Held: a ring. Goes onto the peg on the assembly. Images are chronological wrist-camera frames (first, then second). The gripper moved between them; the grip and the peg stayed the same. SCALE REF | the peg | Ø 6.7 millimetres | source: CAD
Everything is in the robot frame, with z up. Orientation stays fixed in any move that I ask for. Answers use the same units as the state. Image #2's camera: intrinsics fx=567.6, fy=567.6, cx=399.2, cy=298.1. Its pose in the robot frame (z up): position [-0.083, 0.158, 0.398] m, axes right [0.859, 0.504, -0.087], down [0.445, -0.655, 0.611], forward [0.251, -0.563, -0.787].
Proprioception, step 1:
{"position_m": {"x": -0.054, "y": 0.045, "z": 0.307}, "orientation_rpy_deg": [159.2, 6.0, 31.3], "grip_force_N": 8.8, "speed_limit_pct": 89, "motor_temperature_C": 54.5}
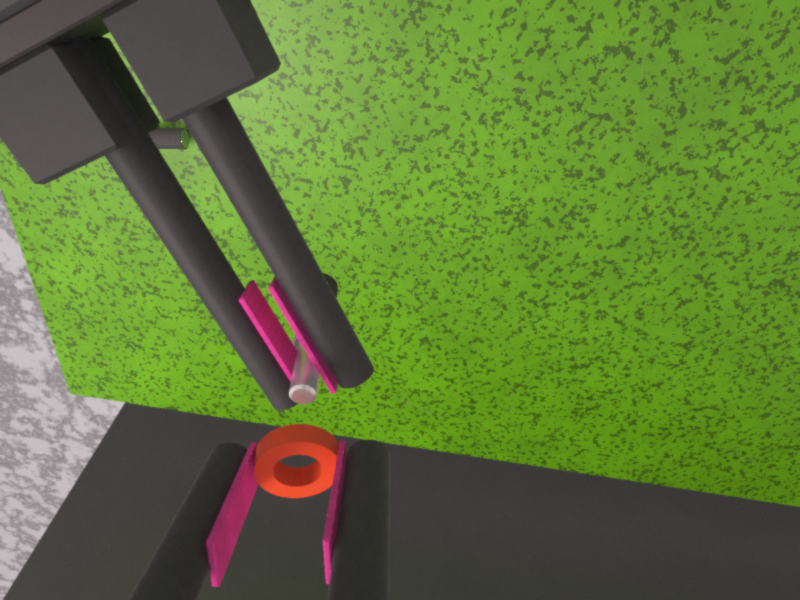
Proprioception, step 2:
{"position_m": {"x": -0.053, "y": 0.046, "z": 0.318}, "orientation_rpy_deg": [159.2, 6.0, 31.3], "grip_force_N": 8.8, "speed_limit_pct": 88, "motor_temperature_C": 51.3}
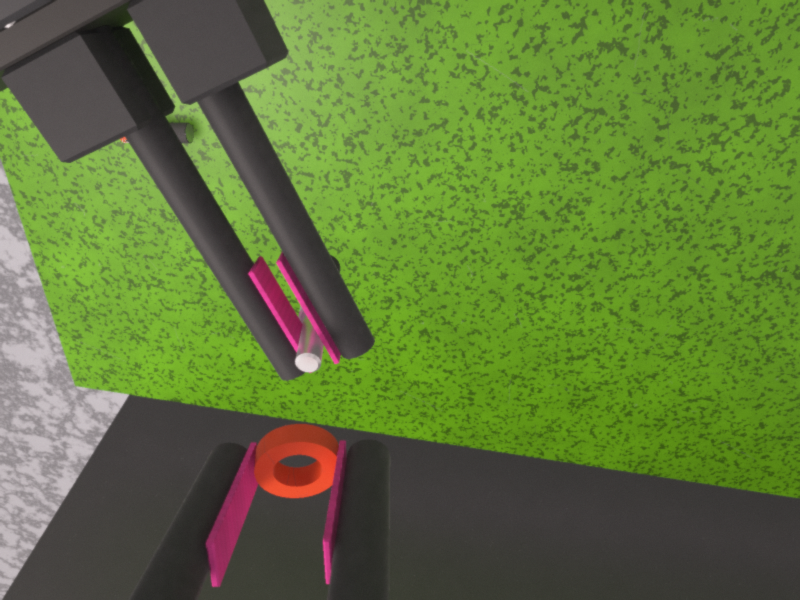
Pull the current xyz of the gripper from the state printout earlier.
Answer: {"x": -0.053, "y": 0.046, "z": 0.318}

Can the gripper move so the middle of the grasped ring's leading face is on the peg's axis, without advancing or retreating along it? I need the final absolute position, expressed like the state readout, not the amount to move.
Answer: {"x": -0.057, "y": 0.053, "z": 0.318}

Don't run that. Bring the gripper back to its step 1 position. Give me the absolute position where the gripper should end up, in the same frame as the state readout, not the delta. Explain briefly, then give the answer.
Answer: Now at {"x": -0.053, "y": 0.046, "z": 0.318}
Move by {"x": -0.001, "y": -0.001, "z": -0.011}
x: -0.053 - 0.001 = -0.054
y: 0.046 - 0.001 = 0.045
z: 0.318 - 0.011 = 0.307
So: {"x": -0.054, "y": 0.045, "z": 0.307}

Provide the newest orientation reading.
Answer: [159.2, 6.0, 31.3]
